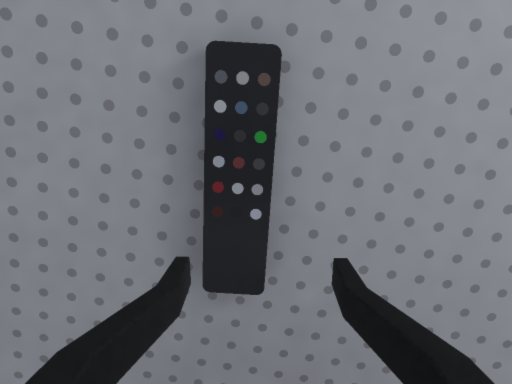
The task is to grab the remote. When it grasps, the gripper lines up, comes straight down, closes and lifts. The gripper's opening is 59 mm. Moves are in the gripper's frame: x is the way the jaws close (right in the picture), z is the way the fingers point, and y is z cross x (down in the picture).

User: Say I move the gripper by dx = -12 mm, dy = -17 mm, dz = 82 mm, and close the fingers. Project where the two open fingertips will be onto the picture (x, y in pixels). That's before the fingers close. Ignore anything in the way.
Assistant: (195, 178) and (289, 178)

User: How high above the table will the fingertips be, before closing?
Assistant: 9 mm

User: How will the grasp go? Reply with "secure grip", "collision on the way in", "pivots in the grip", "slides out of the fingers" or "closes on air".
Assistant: secure grip
